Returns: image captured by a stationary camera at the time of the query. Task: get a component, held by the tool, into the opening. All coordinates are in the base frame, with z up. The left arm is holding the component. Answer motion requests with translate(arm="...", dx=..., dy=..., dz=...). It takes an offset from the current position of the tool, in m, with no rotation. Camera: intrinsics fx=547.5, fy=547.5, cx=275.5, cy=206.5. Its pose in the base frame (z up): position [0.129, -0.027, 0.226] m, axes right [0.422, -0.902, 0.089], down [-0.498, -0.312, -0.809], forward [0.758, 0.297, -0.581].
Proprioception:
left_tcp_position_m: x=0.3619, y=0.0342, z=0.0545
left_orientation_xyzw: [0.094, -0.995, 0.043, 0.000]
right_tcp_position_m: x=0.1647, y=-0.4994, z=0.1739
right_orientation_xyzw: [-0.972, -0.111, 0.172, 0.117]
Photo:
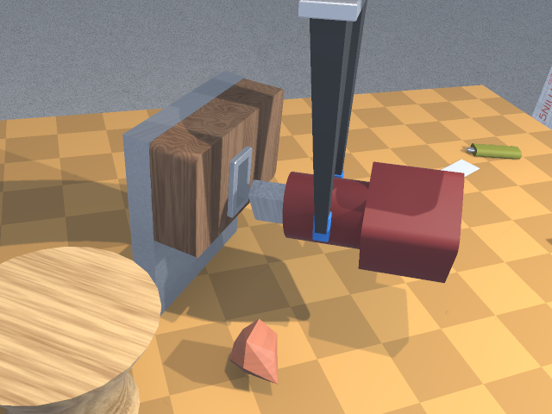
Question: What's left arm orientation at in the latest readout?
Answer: [0.094, -0.995, 0.043, 0.000]
